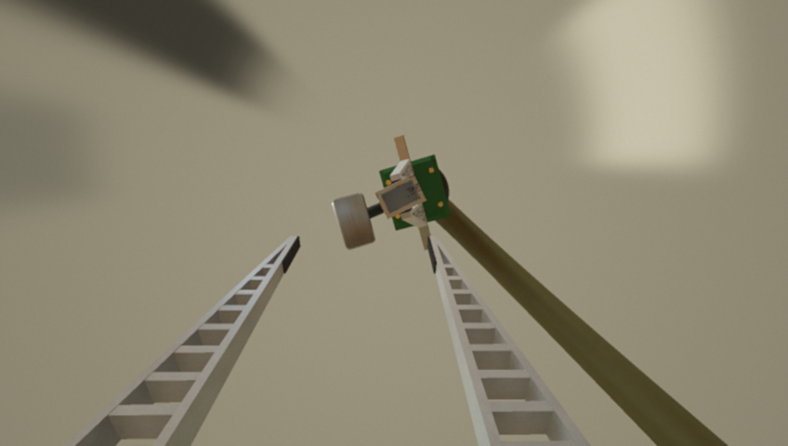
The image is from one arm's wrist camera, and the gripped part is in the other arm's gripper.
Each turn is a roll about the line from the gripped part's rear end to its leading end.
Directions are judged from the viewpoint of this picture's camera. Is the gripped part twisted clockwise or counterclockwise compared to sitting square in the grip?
Counterclockwise
